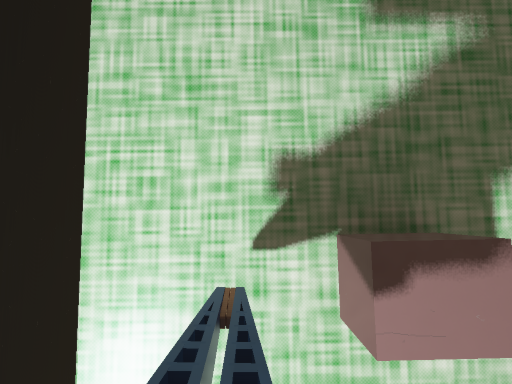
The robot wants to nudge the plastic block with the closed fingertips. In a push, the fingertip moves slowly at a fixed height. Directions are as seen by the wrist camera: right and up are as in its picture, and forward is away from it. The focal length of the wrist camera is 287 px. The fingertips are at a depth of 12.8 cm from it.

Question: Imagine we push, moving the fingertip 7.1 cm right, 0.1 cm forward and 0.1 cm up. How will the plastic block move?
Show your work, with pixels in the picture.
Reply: The push goes from (230, 292) to (388, 290).
In the picture, it goes mostly right.
The center of mass is at (412, 284). Projected to the push's height, it's at (420, 288).
The push's line passes through the center of mass.
Pushing right, through the center of mass, slides it with almost no turn.
Answer: It slides along with almost no turn.

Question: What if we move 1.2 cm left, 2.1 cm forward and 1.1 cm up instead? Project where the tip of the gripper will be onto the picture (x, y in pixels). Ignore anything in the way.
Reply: (211, 256)
